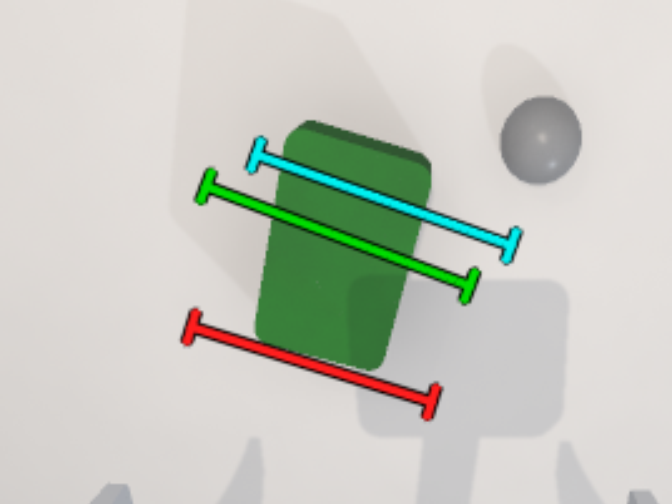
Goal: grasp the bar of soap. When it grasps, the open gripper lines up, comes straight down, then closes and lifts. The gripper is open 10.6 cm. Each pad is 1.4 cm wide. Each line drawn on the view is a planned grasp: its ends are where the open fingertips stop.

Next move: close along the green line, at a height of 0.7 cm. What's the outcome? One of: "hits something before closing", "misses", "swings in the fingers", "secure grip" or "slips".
secure grip
